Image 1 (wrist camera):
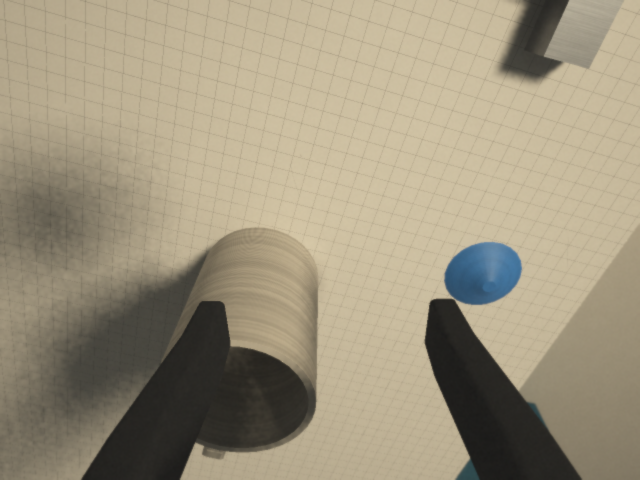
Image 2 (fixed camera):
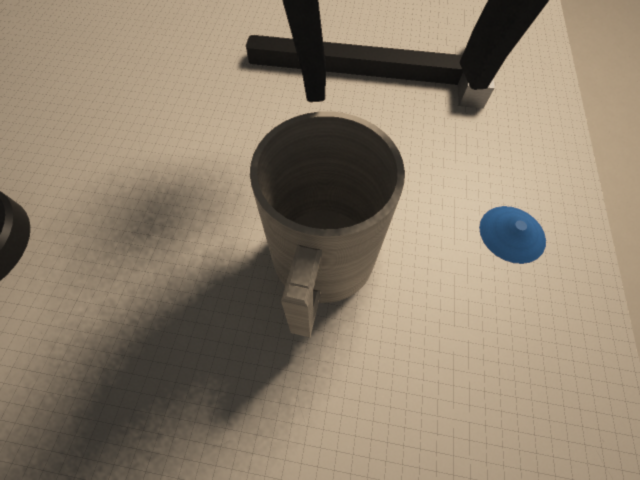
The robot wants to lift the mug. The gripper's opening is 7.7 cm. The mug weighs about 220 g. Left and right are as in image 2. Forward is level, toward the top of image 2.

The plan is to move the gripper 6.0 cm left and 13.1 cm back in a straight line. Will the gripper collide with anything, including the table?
No
